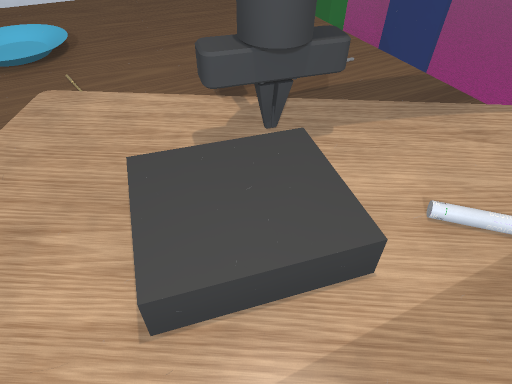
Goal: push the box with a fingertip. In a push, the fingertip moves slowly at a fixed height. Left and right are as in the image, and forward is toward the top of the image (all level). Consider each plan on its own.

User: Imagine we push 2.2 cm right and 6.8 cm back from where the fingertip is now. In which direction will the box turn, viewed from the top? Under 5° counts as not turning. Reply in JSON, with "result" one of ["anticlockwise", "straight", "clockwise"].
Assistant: {"result": "clockwise"}

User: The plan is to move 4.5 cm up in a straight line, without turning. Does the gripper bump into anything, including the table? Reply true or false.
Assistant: false

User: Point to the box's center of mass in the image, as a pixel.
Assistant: (242, 211)

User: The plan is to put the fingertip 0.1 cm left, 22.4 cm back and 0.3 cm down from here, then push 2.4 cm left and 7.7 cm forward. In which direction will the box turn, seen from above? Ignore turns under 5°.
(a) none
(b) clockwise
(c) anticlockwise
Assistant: a

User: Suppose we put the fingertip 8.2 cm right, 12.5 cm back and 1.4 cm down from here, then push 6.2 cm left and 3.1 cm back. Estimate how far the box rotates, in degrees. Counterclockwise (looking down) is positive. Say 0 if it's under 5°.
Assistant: -12

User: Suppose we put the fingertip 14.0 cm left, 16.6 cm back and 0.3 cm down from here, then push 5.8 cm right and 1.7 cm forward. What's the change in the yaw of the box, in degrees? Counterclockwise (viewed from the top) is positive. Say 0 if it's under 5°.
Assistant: 0

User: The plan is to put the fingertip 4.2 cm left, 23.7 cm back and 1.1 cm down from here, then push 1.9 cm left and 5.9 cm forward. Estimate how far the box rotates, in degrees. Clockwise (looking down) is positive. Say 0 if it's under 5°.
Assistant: 13

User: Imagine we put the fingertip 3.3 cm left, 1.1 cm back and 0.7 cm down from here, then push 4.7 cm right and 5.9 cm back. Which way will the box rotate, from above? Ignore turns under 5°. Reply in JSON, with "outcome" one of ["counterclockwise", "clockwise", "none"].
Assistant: {"outcome": "clockwise"}

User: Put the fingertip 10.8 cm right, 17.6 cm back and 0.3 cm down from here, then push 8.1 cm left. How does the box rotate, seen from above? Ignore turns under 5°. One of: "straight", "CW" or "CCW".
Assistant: CW

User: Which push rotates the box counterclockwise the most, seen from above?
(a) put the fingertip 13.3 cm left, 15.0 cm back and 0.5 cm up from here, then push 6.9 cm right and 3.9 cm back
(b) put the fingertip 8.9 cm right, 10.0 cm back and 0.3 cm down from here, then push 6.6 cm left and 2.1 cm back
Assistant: (a)
